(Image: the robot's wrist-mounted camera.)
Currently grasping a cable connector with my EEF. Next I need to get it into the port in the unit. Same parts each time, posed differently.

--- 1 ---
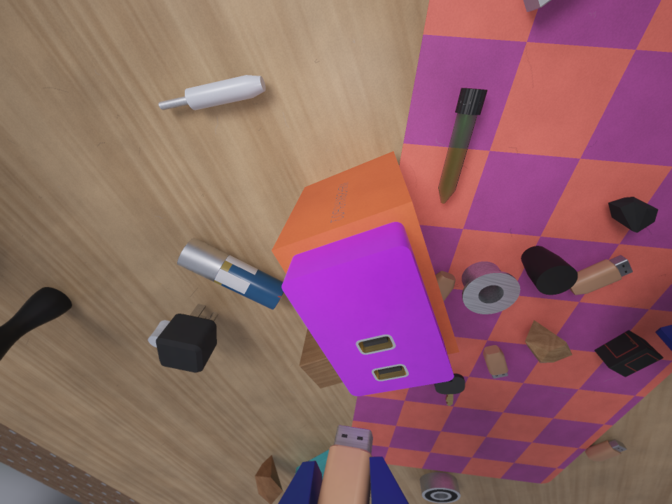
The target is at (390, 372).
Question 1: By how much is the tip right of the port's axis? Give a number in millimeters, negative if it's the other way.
-13.7
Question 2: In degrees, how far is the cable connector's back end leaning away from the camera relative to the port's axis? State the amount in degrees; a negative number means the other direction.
2
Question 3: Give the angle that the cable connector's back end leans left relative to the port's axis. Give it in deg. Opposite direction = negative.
8
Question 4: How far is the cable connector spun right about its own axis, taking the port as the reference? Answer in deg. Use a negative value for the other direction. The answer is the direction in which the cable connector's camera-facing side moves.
13

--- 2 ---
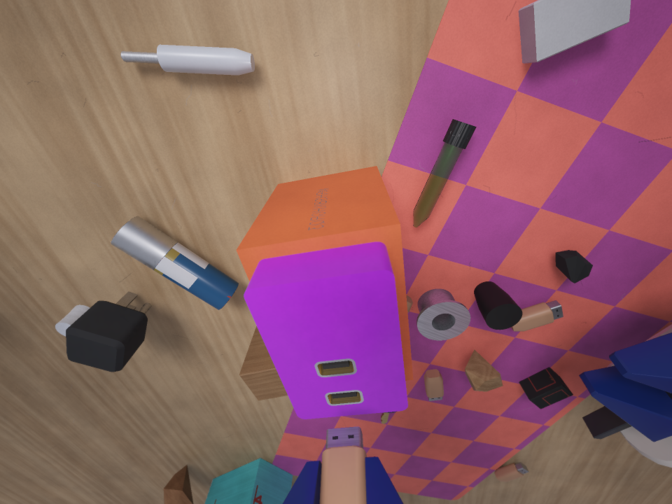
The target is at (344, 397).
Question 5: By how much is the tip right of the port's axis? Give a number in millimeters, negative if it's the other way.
0.0
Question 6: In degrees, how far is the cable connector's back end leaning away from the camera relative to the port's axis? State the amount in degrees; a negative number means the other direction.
0
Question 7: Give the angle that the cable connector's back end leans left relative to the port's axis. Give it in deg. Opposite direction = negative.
0
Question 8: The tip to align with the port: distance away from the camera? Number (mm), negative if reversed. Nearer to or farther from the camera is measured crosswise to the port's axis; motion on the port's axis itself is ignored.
0.0
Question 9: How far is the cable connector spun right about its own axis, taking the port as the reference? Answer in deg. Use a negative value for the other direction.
0

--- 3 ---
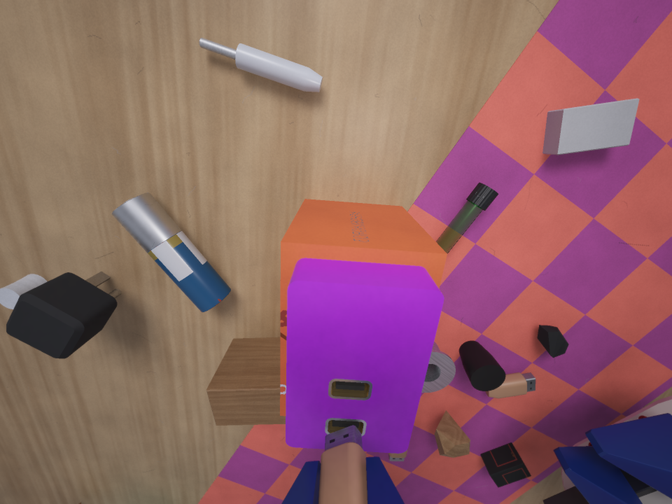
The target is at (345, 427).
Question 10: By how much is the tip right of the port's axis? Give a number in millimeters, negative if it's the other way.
-0.8
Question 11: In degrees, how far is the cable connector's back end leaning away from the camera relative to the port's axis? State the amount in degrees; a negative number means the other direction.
0
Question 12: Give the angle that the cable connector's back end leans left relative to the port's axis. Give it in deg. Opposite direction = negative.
0
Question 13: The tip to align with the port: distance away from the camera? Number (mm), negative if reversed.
-1.5
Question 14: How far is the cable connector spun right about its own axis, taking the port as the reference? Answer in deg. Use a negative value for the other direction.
-33

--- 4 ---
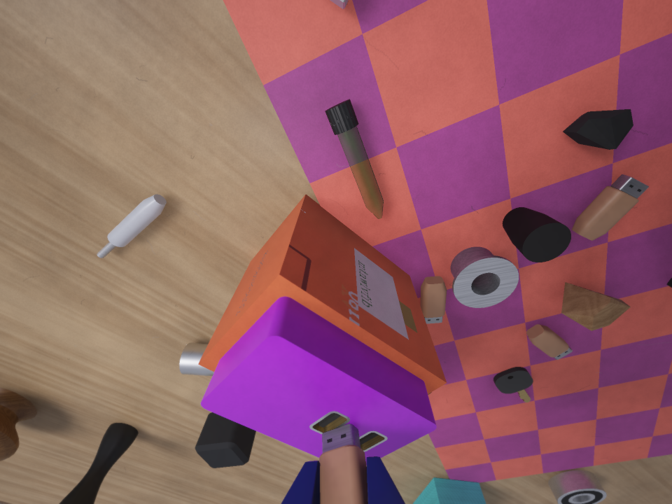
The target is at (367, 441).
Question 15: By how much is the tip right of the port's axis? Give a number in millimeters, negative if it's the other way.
-9.6
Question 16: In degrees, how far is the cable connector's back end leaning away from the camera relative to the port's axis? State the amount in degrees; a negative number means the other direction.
4
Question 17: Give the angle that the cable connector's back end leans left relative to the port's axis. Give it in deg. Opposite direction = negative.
-5
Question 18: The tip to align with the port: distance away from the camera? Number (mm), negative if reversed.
8.5
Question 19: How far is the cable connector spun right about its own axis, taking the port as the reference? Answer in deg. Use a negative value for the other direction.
21
